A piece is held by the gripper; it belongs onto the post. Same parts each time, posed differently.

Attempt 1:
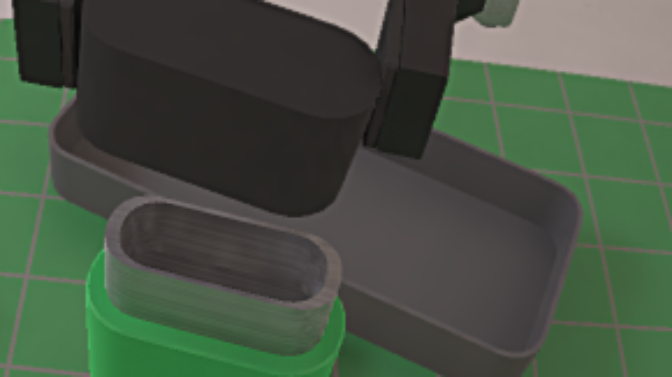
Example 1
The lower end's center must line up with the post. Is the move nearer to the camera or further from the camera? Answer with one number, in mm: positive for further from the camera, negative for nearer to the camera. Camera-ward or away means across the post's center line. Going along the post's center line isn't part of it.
-9

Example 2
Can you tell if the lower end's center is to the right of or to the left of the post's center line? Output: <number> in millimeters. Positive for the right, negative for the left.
-5

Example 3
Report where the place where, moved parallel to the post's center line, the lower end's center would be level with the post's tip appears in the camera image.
[202, 206]

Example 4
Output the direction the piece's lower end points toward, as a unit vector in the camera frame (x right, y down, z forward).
[-0.07, 0.60, 0.80]

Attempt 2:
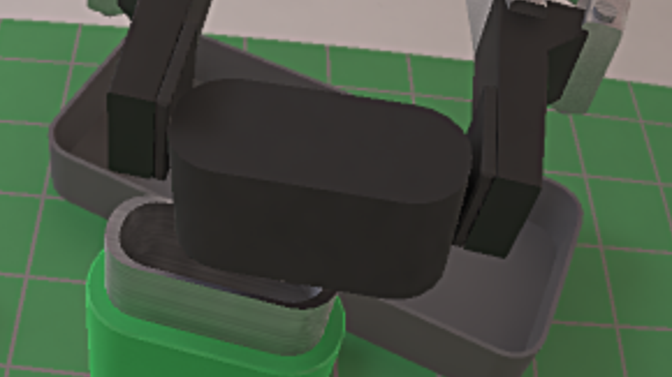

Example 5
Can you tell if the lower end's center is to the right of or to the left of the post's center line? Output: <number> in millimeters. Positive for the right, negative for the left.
15

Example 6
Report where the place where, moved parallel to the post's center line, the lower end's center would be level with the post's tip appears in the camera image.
[304, 264]

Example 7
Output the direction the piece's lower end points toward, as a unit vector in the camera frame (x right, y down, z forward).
[0.11, 0.65, 0.75]

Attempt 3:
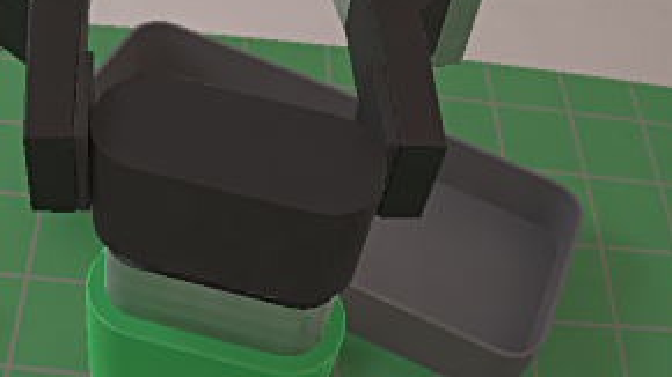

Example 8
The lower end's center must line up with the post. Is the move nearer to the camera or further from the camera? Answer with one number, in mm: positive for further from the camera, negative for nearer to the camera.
0

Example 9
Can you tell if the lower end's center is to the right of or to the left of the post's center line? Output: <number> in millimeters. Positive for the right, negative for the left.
0

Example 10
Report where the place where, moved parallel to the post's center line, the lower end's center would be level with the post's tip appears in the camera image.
[222, 248]

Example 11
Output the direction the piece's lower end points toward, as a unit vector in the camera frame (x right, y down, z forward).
[0.01, 0.63, 0.78]
